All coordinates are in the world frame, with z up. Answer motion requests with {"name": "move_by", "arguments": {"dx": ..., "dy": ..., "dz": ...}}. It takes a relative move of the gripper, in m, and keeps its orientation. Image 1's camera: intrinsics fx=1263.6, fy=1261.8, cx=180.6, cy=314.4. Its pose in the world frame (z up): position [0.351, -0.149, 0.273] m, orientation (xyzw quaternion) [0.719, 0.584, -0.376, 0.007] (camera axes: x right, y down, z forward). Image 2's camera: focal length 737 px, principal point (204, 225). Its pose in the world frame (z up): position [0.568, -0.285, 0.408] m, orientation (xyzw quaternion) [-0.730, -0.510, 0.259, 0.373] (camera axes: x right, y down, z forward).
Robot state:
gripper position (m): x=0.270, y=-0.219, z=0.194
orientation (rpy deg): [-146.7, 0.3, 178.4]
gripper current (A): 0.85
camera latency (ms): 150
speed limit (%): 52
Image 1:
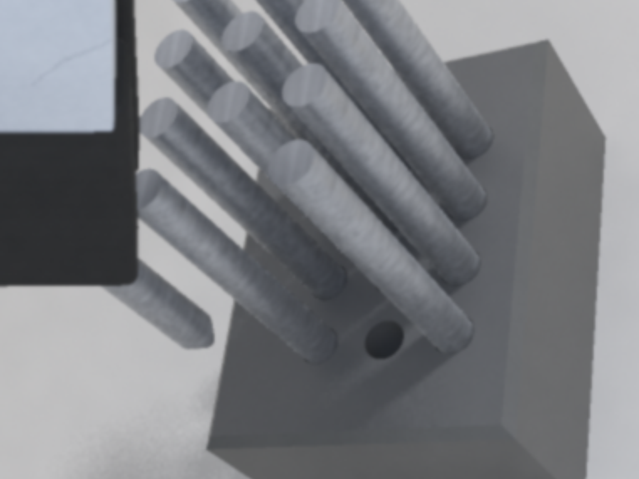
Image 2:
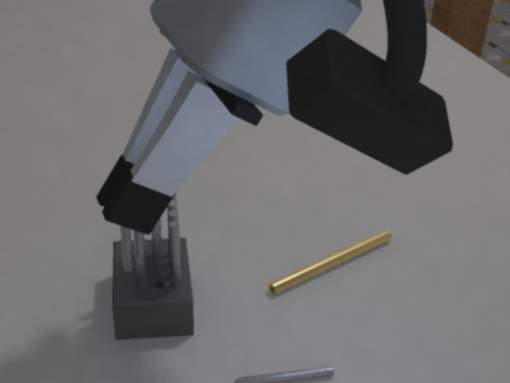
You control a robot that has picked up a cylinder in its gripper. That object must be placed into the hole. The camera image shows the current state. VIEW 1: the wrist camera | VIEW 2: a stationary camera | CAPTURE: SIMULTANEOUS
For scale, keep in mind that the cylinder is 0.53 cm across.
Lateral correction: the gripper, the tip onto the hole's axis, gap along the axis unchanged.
{"name": "move_by", "arguments": {"dx": -0.002, "dy": 0.017, "dz": 0.000}}

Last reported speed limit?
52%
